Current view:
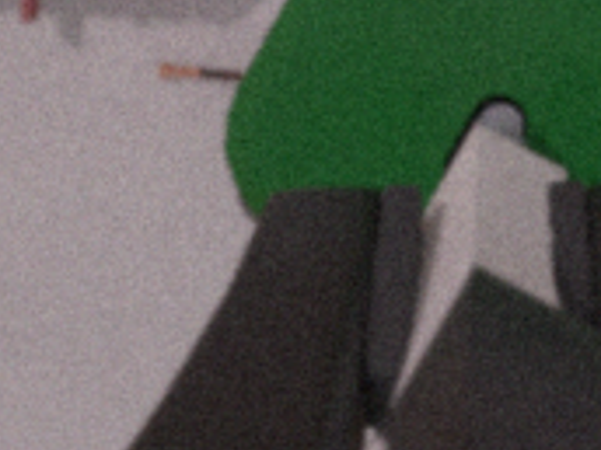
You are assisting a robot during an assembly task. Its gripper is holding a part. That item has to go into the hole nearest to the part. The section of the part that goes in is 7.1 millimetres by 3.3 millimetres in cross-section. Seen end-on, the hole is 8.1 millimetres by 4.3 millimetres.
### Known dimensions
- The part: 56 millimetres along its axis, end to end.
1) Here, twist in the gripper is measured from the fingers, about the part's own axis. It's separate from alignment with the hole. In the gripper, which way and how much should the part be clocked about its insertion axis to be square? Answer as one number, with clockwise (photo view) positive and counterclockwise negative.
-30°
